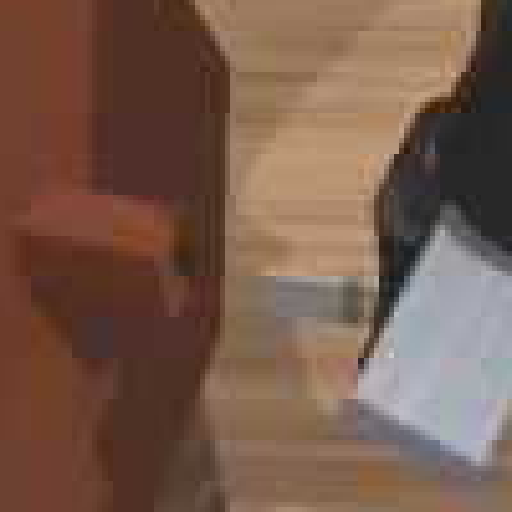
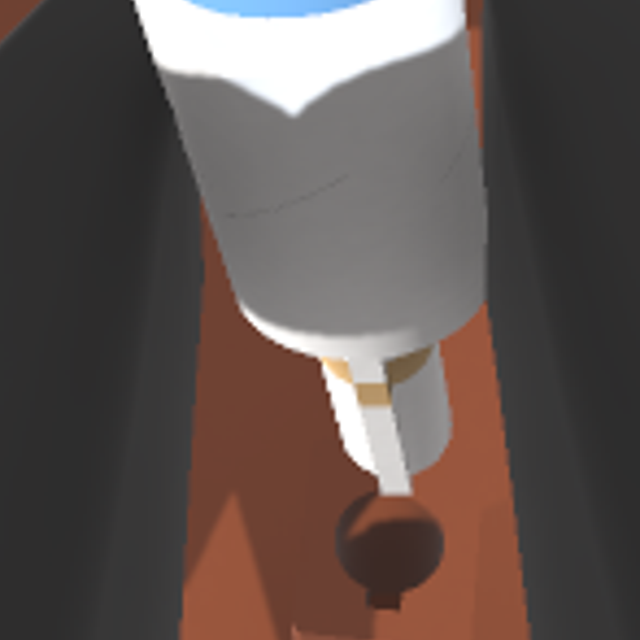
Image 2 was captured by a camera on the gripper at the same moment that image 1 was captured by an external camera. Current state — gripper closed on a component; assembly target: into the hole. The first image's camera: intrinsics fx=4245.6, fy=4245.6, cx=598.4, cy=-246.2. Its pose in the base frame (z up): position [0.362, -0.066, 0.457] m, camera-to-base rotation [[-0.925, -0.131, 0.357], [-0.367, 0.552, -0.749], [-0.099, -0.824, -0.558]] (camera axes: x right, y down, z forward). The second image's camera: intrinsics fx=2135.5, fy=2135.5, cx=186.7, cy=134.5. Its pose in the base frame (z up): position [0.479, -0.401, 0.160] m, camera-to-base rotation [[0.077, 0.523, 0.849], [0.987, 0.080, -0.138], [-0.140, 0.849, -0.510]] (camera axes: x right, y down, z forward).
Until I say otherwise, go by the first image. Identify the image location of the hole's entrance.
(181, 265)

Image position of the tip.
(266, 292)

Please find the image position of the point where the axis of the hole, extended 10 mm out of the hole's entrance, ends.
(253, 280)

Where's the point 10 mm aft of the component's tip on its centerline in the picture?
(342, 300)

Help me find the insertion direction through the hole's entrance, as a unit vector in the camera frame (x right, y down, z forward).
[-0.92, -0.13, 0.36]

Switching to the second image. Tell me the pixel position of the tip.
(396, 427)

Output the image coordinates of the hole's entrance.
(389, 540)

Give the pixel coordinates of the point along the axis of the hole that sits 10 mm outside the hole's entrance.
(390, 467)

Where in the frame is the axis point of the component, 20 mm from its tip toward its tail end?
(353, 236)

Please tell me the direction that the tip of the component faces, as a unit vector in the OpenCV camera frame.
[0.17, 0.51, 0.84]

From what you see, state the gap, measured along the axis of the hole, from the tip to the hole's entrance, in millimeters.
12

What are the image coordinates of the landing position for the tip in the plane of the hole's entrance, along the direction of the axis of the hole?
(395, 515)

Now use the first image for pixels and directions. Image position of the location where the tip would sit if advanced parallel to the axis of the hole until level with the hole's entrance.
(182, 275)

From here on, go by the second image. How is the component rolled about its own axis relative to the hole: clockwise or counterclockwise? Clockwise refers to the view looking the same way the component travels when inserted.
counterclockwise

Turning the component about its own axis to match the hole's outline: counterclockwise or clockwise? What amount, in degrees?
5° clockwise

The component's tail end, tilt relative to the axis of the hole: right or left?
left

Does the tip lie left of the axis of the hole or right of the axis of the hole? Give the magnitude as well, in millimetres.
0 mm

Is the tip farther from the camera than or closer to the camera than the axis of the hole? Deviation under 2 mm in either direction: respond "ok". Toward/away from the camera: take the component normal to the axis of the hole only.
ok

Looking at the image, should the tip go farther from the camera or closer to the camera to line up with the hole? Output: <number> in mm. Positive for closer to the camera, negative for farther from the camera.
1

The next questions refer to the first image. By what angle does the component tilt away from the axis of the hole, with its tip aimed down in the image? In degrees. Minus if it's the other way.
5

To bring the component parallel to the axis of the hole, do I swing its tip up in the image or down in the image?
up

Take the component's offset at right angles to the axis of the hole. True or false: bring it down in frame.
False
